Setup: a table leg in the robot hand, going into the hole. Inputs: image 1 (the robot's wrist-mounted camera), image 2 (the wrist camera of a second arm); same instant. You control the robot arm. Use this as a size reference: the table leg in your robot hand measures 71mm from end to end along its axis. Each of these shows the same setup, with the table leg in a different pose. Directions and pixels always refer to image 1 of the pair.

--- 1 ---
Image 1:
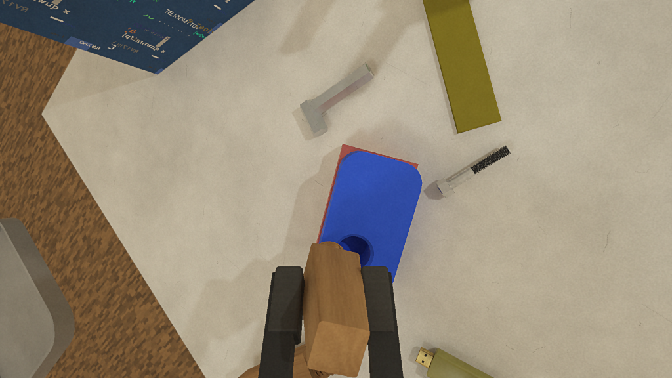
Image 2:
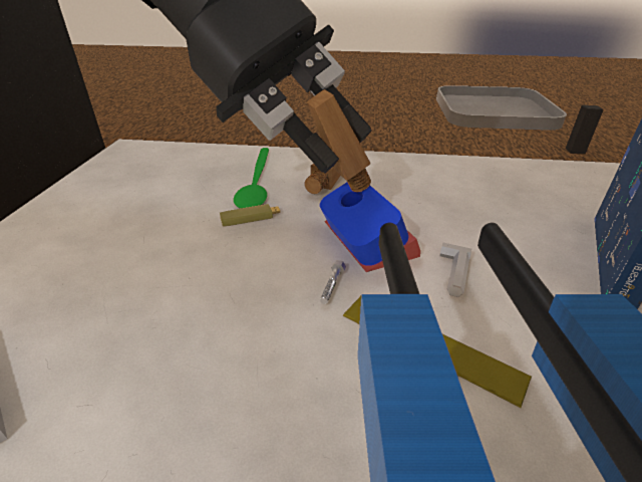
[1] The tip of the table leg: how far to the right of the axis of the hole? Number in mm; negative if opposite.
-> -11.6
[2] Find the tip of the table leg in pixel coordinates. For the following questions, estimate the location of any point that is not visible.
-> (328, 256)
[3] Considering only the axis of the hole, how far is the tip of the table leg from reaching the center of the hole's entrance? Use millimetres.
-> 1.8 mm

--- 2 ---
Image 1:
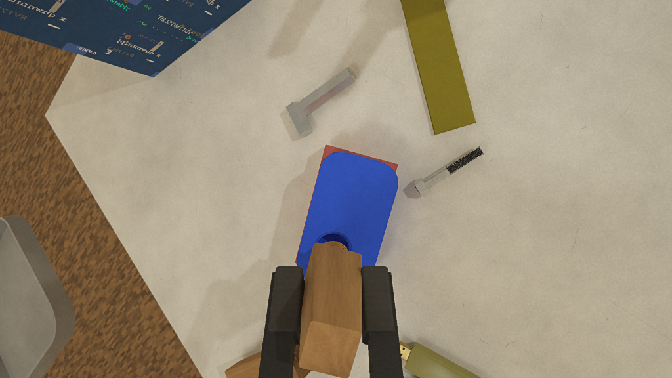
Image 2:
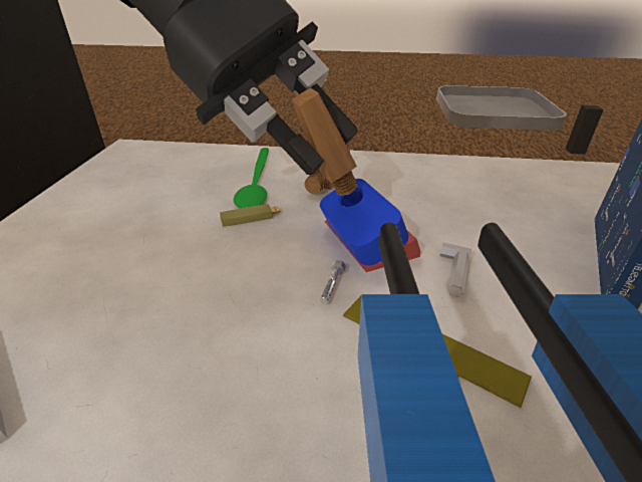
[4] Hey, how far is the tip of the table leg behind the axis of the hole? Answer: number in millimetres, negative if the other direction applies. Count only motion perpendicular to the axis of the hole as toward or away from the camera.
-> 0.1
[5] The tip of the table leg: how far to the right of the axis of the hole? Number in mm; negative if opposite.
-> 0.0
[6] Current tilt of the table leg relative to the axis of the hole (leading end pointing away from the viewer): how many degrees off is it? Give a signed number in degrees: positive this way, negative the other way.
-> 0.0
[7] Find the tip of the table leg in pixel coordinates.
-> (332, 256)
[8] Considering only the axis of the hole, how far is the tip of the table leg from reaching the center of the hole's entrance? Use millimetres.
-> 8.7 mm
